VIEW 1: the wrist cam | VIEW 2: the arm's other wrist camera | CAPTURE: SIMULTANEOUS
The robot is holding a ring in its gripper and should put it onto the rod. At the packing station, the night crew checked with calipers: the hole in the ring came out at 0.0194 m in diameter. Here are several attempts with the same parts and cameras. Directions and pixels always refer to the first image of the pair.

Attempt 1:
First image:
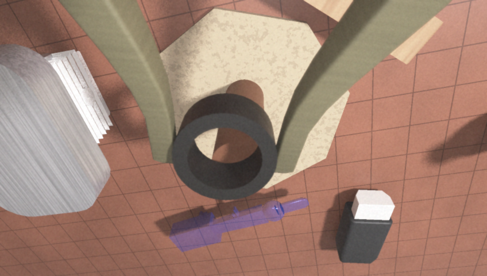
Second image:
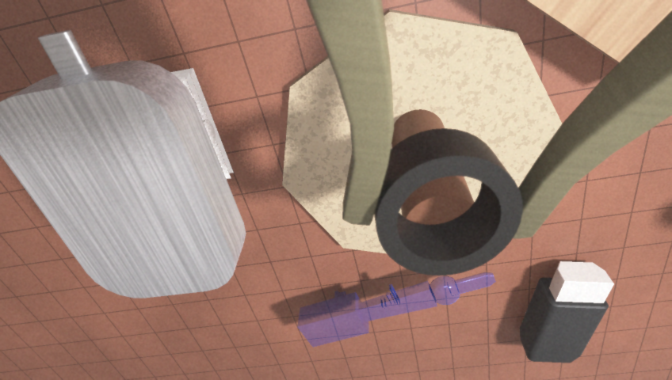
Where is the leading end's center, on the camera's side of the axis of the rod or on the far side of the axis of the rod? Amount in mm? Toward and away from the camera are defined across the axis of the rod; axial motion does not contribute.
Camera's side, 10.9 mm
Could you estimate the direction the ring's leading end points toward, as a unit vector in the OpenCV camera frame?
[-0.01, -0.52, 0.85]
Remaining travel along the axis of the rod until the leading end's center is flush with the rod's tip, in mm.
1.0 mm

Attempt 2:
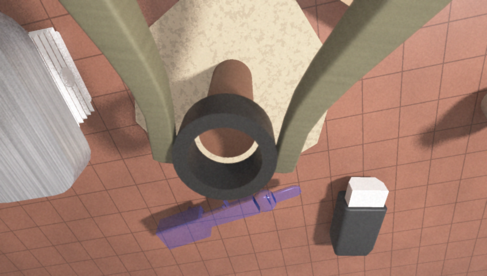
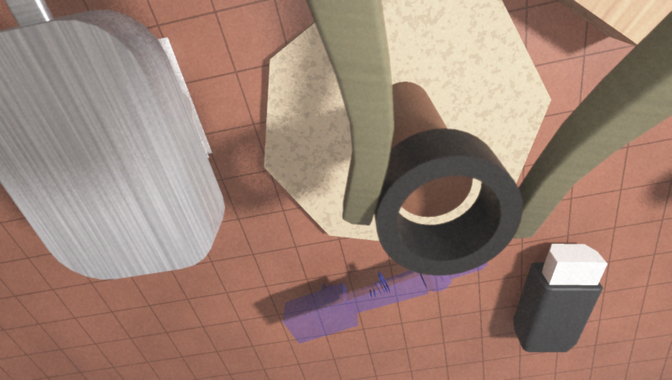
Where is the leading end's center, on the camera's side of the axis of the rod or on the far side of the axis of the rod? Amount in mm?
Camera's side, 0.4 mm
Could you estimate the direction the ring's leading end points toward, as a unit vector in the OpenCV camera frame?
[-0.01, -0.52, 0.85]
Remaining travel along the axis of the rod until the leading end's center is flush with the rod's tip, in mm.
2.0 mm

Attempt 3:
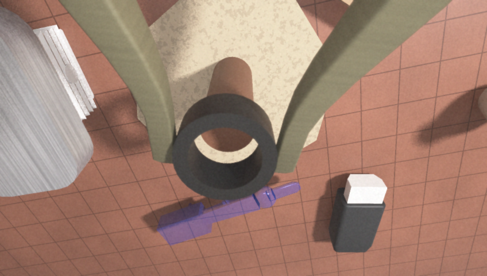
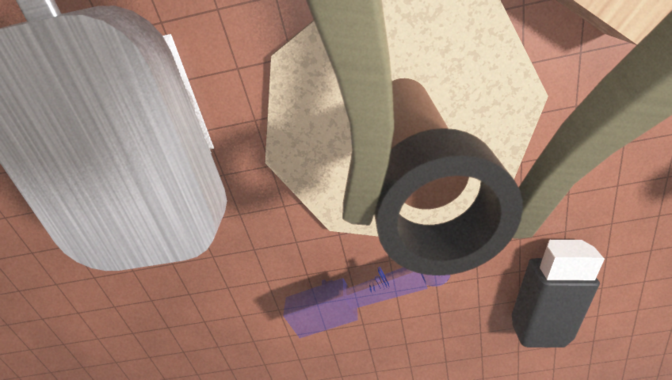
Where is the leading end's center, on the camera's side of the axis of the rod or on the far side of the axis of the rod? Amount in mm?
0.0 mm
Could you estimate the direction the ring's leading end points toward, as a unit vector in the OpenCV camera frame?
[-0.03, -0.52, 0.85]
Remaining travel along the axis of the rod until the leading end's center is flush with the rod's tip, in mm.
4.6 mm

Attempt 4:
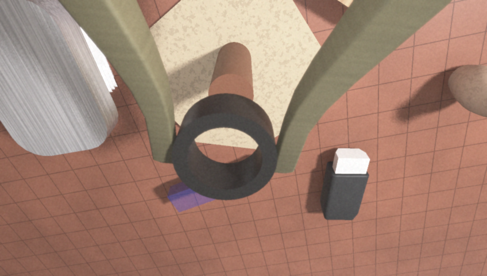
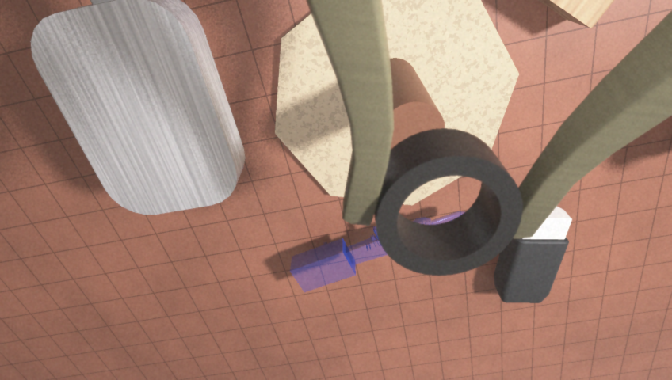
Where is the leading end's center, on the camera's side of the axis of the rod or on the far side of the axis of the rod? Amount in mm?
0.0 mm
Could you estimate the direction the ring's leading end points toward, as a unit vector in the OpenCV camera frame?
[-0.01, -0.52, 0.85]
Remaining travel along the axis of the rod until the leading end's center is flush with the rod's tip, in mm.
29.9 mm
